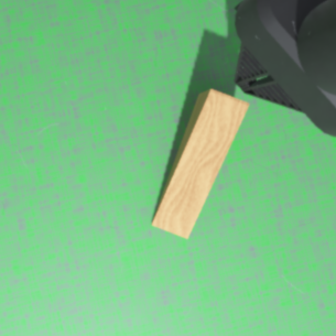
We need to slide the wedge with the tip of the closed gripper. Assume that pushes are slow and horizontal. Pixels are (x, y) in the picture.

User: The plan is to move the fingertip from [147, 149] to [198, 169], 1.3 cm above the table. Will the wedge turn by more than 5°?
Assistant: Yes.
